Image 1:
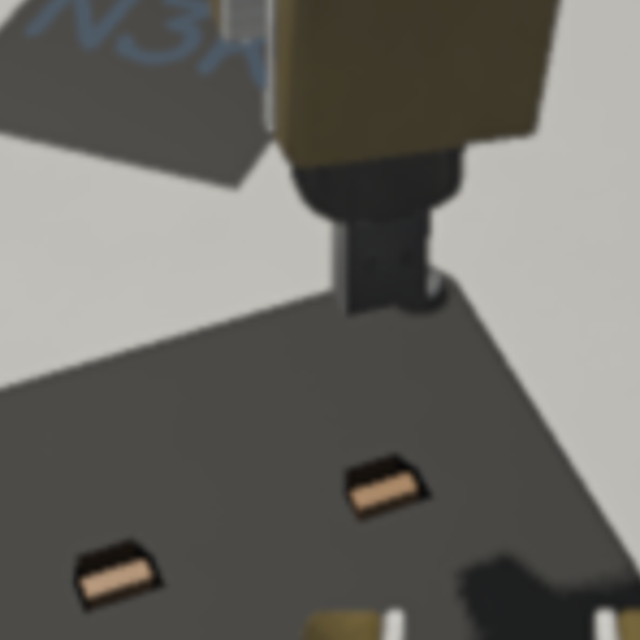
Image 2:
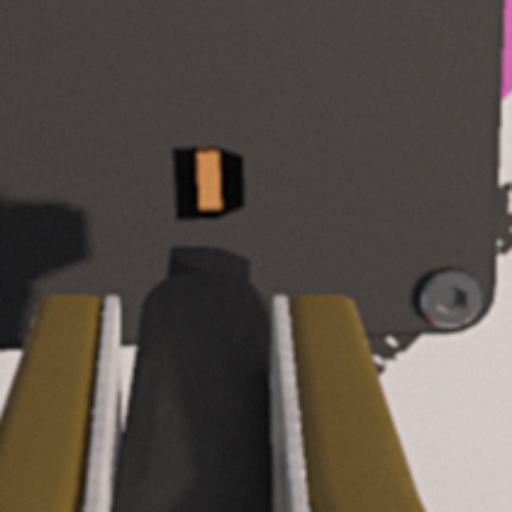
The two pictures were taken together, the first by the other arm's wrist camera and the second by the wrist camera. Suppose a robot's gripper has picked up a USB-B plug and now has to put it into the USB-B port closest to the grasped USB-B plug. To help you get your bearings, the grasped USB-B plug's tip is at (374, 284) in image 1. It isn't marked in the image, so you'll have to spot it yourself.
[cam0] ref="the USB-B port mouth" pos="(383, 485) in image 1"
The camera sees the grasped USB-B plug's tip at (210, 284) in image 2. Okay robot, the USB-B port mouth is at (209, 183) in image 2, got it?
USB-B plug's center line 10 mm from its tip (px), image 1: (376, 199)
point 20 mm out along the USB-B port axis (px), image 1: (370, 342)
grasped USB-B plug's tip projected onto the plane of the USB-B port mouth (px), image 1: (390, 483)
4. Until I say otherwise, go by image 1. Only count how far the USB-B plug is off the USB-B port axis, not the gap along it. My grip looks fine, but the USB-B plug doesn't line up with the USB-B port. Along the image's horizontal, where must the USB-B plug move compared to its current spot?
To the left of it.
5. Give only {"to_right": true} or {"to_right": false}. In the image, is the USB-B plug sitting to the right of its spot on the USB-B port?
{"to_right": true}
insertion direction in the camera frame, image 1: [0.01, 0.64, 0.77]
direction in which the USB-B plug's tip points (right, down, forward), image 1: [-0.07, 0.63, 0.77]
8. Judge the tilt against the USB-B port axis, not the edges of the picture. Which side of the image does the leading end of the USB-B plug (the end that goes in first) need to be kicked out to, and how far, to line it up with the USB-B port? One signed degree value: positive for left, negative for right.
-4.7°
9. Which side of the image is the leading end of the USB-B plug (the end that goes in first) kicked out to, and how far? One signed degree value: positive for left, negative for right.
4.7°
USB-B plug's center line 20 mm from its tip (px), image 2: (202, 395)
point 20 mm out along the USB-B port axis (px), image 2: (209, 249)
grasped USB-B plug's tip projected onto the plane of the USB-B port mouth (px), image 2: (209, 190)
